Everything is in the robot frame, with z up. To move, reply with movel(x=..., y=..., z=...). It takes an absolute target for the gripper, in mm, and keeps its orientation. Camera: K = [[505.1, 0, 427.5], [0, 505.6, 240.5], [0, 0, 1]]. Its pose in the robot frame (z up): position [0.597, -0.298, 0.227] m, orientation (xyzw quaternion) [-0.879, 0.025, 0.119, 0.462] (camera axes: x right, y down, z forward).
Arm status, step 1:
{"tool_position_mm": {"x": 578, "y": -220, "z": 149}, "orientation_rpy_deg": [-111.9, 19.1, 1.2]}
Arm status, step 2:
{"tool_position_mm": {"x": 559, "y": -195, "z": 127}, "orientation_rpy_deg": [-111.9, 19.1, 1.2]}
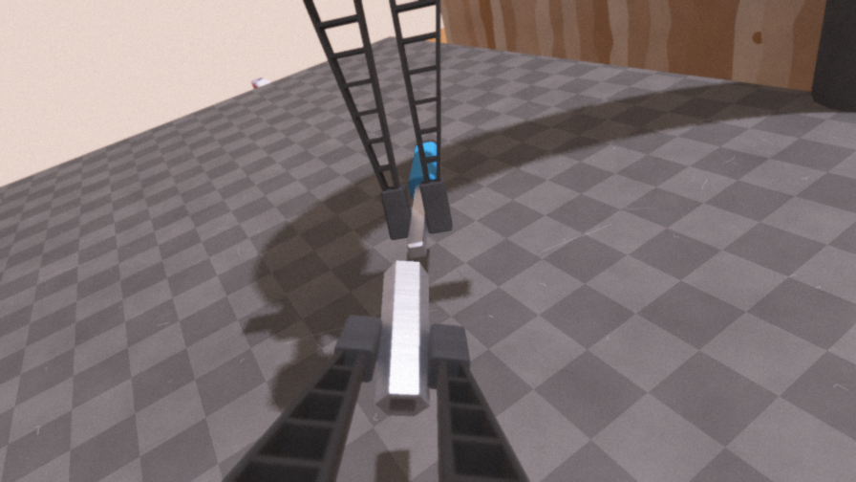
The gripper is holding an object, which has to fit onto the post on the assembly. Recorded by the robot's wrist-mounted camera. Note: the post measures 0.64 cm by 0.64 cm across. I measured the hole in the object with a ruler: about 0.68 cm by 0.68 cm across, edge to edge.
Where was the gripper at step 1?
{"x": 578, "y": -220, "z": 149}

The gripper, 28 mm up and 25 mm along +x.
movel(x=584, y=-195, z=155)
